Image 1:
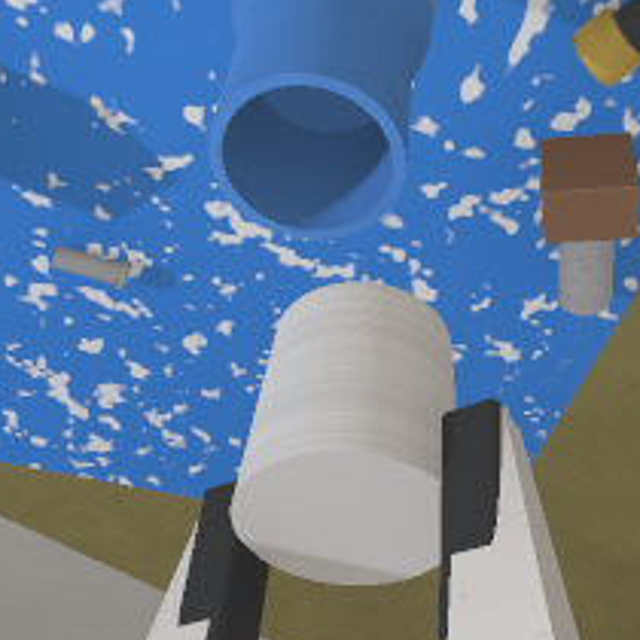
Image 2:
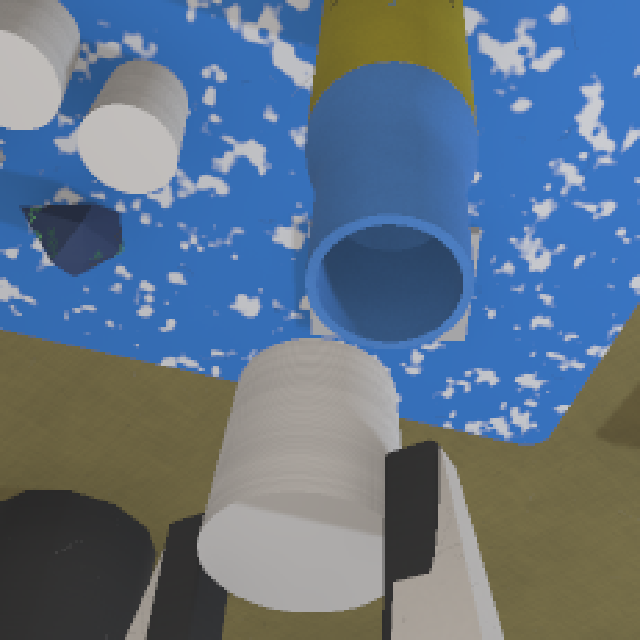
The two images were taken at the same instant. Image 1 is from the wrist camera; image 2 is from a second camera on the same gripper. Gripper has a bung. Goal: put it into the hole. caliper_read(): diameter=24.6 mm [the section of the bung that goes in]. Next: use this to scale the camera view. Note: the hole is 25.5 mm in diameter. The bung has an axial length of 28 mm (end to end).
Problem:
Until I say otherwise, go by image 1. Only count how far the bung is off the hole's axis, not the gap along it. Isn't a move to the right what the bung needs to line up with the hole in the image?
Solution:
No
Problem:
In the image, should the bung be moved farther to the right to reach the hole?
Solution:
No
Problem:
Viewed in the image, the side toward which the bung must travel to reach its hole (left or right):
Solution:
Left
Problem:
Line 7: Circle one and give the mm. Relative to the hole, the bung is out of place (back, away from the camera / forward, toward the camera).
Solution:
Back, away from the camera, 4 mm
